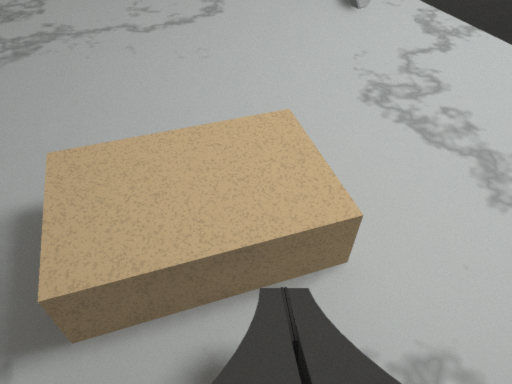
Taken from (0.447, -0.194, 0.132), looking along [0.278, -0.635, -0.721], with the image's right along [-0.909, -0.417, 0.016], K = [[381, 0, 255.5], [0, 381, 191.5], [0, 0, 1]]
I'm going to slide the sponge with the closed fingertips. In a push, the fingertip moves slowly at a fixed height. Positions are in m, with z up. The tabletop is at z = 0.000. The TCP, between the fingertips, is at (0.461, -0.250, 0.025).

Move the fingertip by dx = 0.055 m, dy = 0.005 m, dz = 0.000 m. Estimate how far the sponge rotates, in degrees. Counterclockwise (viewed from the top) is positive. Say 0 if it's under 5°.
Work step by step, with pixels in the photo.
The push goes from (283, 299) to (127, 249).
In the photo, it goes mostly left.
The center of mass is at (197, 207). Projected to the push's height, it's at (195, 191).
The push's line passes below the center of mass.
Pushing left, below the center of mass, turns it clockwise.
Answer: -16

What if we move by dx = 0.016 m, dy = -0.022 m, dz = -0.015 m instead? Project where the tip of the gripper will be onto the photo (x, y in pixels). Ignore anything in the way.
(264, 254)

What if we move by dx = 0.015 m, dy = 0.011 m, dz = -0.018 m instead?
(225, 335)

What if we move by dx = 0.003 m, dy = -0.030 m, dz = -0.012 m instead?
(303, 247)

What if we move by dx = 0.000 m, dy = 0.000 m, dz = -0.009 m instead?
(281, 313)

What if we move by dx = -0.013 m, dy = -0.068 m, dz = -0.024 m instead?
(360, 213)

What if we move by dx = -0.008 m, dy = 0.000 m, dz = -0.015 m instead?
(303, 330)
